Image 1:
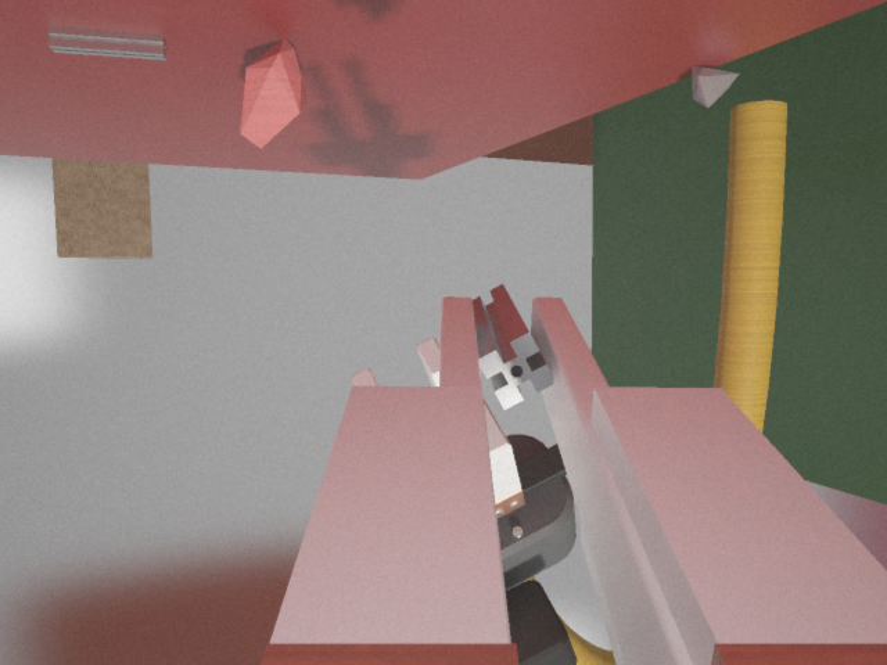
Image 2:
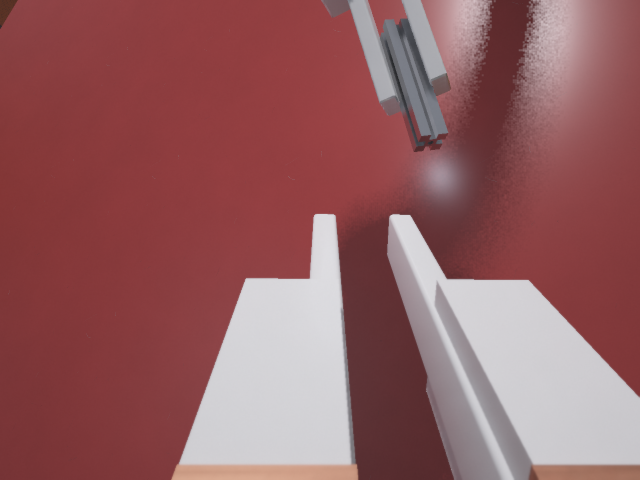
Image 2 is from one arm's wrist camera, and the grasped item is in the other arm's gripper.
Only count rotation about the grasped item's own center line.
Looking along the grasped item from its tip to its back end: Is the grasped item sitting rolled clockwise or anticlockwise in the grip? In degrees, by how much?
clockwise, 29°
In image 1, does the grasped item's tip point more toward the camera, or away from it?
away
